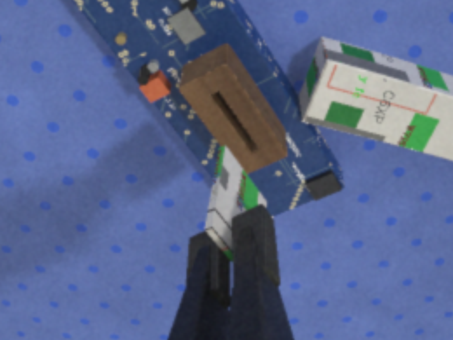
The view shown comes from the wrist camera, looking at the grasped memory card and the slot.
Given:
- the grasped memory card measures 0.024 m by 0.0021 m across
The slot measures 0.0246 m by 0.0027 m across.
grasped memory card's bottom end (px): (243, 175)
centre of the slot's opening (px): (235, 123)
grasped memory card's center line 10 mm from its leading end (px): (240, 199)
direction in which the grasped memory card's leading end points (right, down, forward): [0.14, -0.69, 0.71]
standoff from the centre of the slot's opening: 19.5 mm
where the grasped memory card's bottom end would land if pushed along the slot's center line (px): (243, 136)
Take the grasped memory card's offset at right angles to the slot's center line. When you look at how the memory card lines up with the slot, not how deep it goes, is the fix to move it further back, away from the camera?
No
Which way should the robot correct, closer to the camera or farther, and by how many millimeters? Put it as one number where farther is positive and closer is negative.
-4.6 mm
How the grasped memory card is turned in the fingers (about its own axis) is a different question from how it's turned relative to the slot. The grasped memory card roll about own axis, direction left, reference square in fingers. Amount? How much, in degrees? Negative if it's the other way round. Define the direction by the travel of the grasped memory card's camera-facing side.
0
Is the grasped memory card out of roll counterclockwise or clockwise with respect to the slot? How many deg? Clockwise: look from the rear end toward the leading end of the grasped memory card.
0 degrees
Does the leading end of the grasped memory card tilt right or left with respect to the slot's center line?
right
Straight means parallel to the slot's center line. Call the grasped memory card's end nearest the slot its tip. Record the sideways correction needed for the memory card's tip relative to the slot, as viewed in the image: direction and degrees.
Left, 4°
